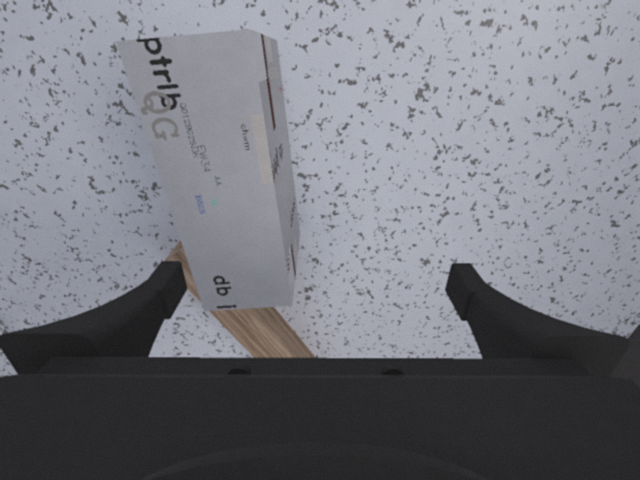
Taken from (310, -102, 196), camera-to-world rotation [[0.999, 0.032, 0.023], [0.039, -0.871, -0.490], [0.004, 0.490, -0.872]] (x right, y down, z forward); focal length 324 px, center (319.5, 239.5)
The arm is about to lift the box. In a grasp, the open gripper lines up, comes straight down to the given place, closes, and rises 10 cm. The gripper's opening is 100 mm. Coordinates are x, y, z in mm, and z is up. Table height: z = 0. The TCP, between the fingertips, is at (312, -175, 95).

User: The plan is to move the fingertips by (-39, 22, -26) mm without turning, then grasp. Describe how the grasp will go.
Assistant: It's held firmly, and lifts cleanly.
